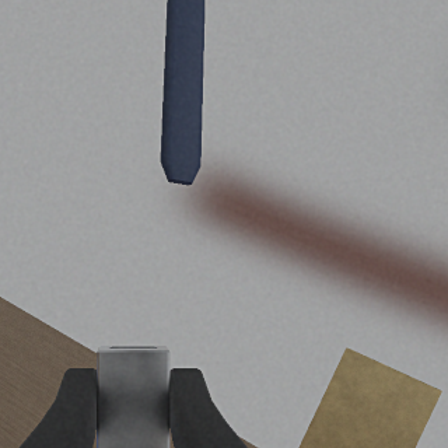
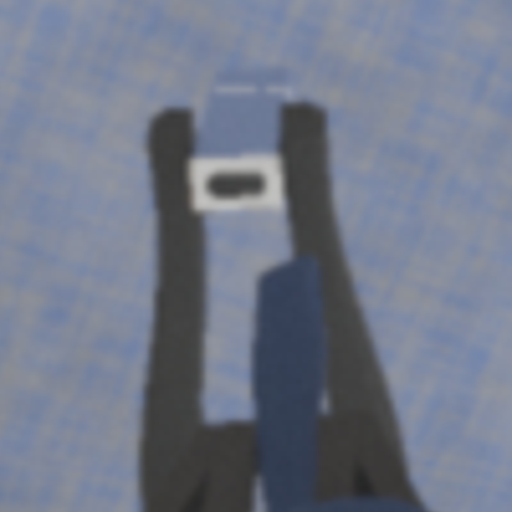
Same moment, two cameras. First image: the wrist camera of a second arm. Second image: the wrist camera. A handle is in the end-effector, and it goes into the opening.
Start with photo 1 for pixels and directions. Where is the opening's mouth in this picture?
[133, 347]

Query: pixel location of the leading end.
[180, 182]

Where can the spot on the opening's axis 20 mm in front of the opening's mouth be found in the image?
[133, 249]

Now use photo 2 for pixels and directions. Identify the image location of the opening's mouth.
[235, 184]

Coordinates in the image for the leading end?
[287, 268]

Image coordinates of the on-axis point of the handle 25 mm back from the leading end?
[287, 312]

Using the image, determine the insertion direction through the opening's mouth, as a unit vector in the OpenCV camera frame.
[-0.02, -0.33, 0.94]

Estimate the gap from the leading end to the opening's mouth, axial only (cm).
3.36 cm

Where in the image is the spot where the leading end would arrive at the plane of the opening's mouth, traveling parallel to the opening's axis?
[295, 183]

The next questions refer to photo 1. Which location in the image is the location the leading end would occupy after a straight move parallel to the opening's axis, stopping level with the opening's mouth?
[180, 347]

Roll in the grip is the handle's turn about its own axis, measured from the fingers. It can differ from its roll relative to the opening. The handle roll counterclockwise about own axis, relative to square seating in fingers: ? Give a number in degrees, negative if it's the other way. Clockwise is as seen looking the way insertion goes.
15.3

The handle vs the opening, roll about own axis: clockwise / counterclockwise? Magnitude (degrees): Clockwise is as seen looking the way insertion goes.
Counterclockwise, 17.8°

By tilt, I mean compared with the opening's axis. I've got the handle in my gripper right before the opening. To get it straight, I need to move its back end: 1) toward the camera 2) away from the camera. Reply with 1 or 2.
1

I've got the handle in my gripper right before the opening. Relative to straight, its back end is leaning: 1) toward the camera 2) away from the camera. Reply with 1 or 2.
2

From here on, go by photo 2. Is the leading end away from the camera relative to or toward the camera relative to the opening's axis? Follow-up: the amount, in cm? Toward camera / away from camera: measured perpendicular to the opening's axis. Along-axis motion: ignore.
Toward, 0.17 cm

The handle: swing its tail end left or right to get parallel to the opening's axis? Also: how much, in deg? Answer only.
Left, 0.5°
